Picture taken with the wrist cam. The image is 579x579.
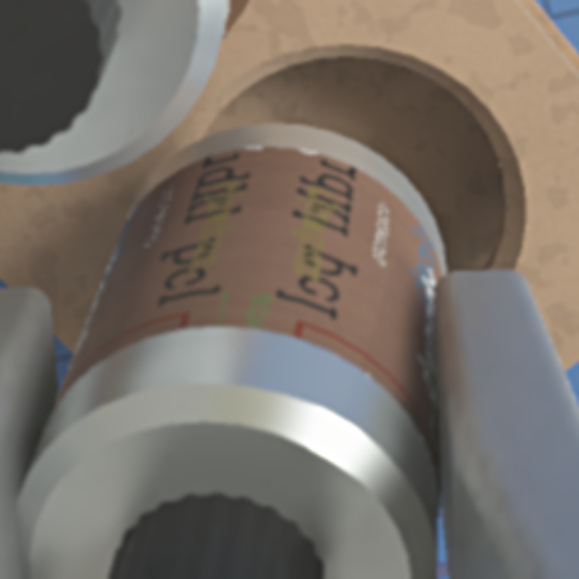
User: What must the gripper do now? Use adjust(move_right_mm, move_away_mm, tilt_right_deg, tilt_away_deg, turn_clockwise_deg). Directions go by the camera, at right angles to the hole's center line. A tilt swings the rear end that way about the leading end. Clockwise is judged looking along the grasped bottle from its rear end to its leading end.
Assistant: adjust(6.5, -2.0, 5, -6, 0)
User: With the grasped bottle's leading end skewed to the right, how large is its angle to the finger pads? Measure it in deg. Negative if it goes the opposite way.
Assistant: 5
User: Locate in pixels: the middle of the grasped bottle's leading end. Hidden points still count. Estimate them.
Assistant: [284, 259]
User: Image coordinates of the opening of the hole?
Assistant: [345, 216]
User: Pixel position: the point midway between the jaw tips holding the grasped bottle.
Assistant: [247, 393]
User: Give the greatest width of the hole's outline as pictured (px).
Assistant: 326 px
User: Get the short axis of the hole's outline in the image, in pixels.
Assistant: 298 px
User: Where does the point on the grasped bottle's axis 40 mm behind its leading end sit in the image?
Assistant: [233, 513]
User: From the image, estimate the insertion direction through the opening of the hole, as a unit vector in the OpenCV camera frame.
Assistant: [-0.01, -0.28, 0.96]
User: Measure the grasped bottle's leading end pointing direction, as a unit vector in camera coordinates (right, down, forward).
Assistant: [0.07, -0.37, 0.92]
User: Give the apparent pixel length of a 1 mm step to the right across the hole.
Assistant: 9.2
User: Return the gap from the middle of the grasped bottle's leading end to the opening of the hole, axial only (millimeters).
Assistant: 7 mm
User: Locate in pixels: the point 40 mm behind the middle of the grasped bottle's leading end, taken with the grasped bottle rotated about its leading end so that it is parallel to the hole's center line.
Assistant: [271, 472]
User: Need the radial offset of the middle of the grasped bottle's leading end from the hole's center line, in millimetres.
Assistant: 7 mm
